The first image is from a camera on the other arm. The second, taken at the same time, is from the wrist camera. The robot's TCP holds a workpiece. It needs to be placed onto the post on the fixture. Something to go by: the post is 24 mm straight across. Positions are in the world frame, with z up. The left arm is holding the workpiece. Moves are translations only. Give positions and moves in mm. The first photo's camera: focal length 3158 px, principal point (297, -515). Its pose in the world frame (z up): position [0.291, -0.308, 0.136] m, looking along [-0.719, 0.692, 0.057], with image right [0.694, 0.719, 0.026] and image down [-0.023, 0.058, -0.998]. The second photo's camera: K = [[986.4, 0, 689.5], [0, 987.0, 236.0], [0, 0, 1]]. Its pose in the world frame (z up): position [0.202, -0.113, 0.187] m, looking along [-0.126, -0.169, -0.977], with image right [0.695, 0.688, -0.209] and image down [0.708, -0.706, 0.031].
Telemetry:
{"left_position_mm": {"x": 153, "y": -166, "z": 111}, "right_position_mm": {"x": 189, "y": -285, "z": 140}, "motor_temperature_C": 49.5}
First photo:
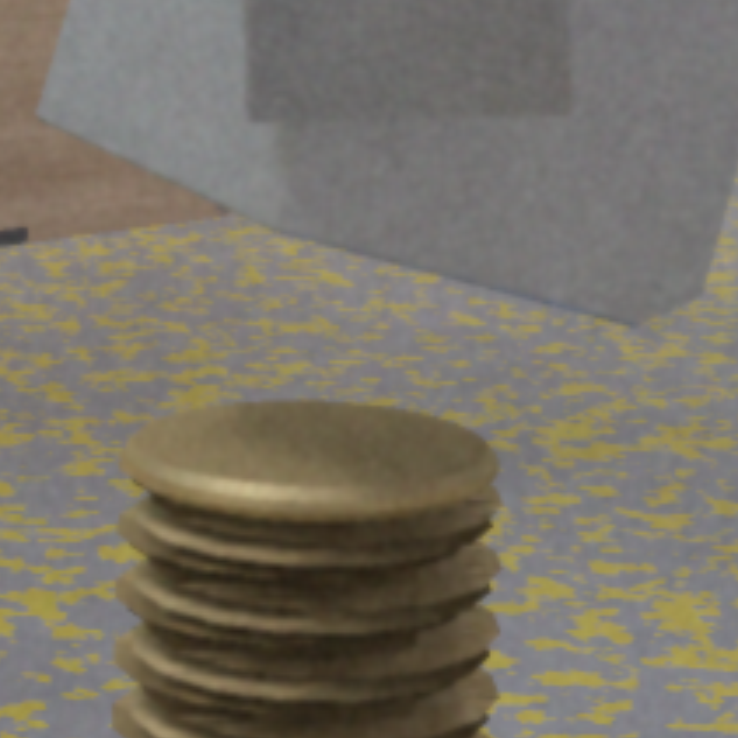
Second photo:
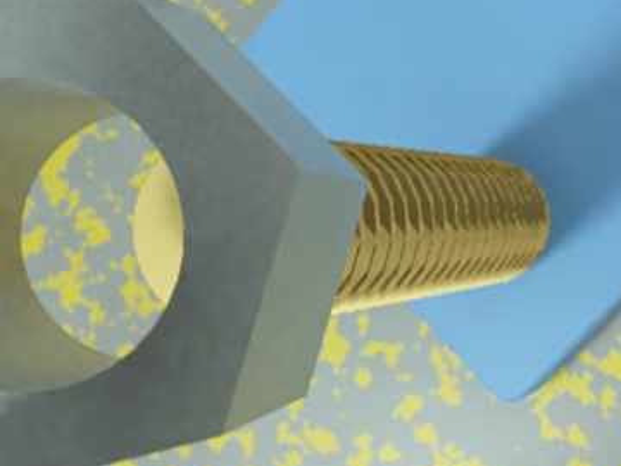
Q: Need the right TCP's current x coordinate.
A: 189 mm
